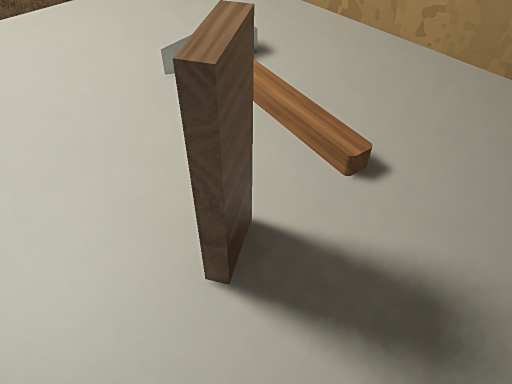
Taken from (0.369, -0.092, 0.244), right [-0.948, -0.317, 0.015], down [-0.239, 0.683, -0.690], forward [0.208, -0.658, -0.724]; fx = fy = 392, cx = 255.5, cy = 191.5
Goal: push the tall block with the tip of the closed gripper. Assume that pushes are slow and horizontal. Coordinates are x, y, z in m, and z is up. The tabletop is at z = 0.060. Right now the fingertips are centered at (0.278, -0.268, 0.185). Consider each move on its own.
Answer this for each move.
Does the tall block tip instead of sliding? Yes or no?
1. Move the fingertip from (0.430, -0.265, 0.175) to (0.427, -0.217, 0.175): Yes
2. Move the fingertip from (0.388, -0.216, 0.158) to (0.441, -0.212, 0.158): Yes
